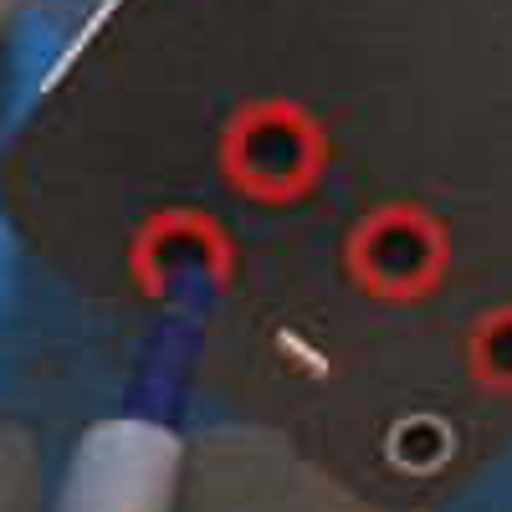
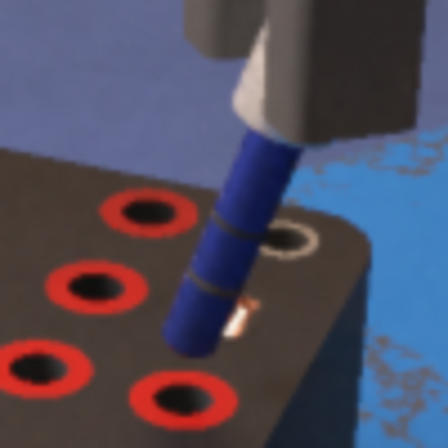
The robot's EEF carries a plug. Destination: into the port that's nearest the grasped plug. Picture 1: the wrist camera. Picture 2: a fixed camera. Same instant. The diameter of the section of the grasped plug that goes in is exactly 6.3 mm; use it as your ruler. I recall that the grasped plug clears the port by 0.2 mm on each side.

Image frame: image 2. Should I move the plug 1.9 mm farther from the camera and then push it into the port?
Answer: No. That move goes the wrong way. Swing the plug's back end 18 deg left, pivoting on its tip. Shift the plug 1.9 mm closer to the camera. Then push it straight in.
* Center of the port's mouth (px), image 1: [181, 257]
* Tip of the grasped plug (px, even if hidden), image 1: [192, 279]
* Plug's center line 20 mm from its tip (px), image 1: [156, 396]
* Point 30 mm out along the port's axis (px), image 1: [157, 361]
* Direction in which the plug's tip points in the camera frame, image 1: [0.19, -0.60, 0.78]
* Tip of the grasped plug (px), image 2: [186, 346]
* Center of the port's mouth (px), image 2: [183, 399]
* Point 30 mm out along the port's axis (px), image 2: [196, 156]
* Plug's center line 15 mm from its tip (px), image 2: [234, 234]
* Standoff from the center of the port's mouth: 5.6 mm
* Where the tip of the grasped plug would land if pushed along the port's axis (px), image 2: [184, 390]
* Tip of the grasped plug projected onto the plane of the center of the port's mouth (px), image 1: [196, 263]
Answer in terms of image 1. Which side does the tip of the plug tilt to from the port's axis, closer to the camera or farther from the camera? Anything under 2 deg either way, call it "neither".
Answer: Closer
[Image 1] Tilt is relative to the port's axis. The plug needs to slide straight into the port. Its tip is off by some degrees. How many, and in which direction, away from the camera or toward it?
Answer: 17 degrees, toward the camera.
